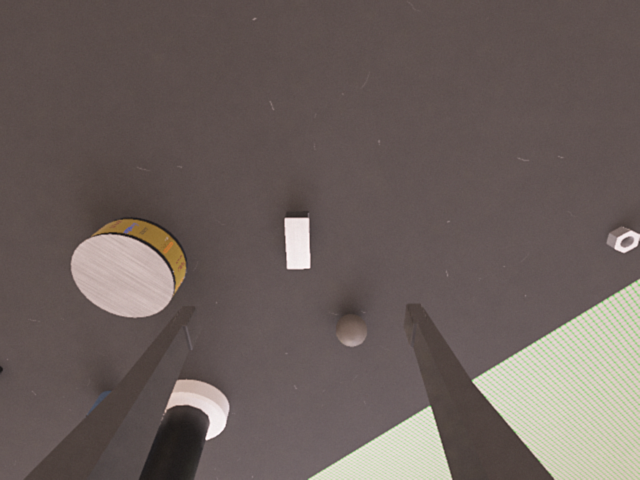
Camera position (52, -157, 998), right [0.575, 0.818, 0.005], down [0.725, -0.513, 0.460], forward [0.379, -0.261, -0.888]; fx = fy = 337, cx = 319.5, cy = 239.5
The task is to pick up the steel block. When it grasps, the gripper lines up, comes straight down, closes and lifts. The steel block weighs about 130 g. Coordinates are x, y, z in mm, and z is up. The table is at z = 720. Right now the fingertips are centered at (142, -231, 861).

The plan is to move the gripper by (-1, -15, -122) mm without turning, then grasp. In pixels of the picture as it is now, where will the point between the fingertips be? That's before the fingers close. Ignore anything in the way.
(292, 229)

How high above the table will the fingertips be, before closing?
19 mm

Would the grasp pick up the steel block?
No

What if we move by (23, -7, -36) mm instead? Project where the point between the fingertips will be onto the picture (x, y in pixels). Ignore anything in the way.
(316, 307)

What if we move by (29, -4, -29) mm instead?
(325, 317)
